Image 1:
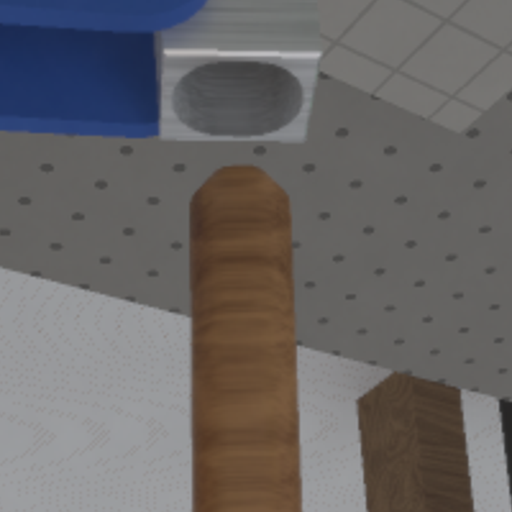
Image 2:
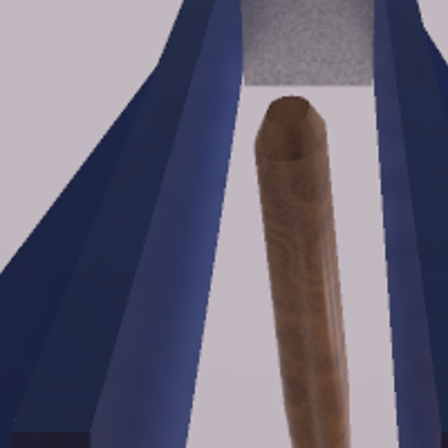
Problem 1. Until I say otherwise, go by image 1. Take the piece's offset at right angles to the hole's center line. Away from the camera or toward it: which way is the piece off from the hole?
away
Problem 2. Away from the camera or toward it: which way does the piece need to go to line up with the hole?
toward
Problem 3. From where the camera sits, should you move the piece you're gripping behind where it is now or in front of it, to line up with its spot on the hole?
In front
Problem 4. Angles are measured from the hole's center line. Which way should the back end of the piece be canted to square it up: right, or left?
It should be canted right.
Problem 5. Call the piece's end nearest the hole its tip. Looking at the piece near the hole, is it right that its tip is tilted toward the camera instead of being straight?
No
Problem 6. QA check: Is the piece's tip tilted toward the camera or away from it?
The tip is tilted 5° away from the camera.
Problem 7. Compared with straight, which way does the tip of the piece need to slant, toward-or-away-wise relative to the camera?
Toward the camera
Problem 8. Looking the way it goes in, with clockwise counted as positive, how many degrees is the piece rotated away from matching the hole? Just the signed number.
-7
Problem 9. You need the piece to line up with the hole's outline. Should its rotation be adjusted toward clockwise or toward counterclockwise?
It should be adjusted toward clockwise.
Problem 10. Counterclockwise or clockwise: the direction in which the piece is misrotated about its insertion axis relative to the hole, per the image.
counterclockwise
